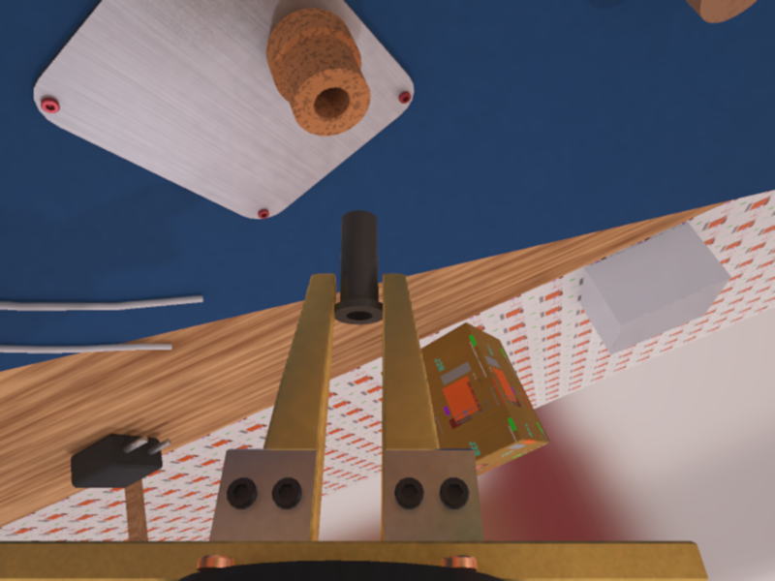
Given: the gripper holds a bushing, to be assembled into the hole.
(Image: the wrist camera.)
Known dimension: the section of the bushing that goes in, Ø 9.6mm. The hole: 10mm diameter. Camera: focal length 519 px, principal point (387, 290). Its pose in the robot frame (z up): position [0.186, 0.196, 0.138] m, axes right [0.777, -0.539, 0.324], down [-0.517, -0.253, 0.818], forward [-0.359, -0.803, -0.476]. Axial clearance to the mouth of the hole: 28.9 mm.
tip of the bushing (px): (359, 219)
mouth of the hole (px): (332, 104)
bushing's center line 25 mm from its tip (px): (359, 307)
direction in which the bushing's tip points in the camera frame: [-0.02, -0.92, 0.39]
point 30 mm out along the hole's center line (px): (366, 184)
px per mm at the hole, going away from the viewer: 3.0
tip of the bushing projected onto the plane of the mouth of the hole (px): (329, 145)
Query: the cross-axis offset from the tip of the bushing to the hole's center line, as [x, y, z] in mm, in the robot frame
[9.8, 10.4, 0.0]
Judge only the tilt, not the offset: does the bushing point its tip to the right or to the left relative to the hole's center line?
right
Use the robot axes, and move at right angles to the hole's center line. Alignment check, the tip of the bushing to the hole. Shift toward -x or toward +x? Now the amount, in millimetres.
+x, 9.8 mm
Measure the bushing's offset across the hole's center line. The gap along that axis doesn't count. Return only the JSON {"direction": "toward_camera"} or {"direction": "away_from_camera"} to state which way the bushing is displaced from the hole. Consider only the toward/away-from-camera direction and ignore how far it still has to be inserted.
{"direction": "away_from_camera"}
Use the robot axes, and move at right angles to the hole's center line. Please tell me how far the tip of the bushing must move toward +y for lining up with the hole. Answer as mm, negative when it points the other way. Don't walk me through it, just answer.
10.4
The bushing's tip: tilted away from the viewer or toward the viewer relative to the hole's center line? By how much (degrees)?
toward, 3°
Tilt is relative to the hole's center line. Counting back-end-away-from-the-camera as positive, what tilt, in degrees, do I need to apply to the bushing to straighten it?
-3 degrees
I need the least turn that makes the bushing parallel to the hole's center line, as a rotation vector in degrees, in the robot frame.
[4, 18, 0]
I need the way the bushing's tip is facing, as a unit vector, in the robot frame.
[0.32, -0.07, -0.95]
